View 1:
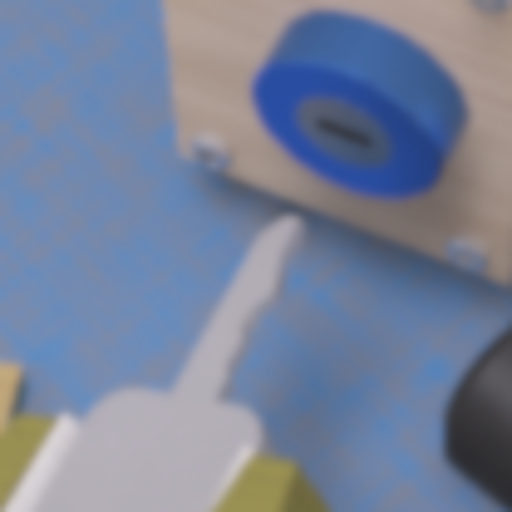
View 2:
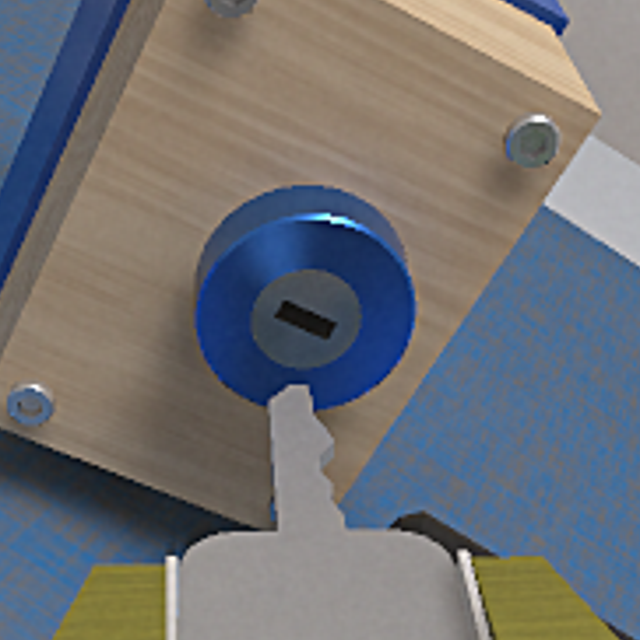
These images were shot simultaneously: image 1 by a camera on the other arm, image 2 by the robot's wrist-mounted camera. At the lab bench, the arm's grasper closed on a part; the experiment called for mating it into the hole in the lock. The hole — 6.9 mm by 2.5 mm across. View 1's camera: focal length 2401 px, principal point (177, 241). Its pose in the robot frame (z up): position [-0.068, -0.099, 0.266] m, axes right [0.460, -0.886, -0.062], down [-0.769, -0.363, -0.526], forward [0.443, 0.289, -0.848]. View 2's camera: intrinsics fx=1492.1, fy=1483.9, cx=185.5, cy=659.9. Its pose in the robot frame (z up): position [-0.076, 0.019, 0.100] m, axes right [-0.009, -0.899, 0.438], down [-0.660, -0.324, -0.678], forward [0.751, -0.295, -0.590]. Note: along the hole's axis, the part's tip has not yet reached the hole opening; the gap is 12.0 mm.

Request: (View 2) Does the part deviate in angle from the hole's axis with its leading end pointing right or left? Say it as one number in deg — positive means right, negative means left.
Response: +1
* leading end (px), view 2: (297, 393)
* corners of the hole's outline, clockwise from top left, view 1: (317, 116), (371, 137), (370, 148), (317, 128)
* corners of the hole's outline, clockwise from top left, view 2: (284, 299), (338, 323), (327, 340), (273, 317)
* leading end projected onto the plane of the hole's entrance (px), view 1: (340, 144)
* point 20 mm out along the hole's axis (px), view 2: (319, 414)
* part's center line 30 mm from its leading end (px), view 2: (315, 569)
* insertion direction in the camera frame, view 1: [0.46, -0.77, 0.44]
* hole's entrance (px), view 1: (344, 132)
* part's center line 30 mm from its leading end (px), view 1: (179, 434)
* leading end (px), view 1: (296, 222)
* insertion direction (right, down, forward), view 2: [-0.01, -0.66, 0.75]

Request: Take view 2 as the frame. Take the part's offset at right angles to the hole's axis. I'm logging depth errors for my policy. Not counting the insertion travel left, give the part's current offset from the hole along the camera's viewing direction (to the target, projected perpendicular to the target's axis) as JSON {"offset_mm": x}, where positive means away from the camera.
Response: {"offset_mm": 2.0}

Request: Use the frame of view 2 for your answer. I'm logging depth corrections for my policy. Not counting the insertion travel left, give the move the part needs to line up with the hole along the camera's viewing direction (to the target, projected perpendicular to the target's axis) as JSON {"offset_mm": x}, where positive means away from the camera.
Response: {"offset_mm": -2.0}
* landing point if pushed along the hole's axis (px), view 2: (290, 338)

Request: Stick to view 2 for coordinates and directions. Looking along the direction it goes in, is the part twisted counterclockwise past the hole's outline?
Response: Yes.

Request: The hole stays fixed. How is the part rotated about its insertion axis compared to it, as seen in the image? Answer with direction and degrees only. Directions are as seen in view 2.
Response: counterclockwise 27 degrees
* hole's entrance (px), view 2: (305, 320)
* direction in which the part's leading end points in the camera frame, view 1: [0.45, -0.79, 0.42]
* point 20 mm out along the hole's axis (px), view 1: (268, 264)
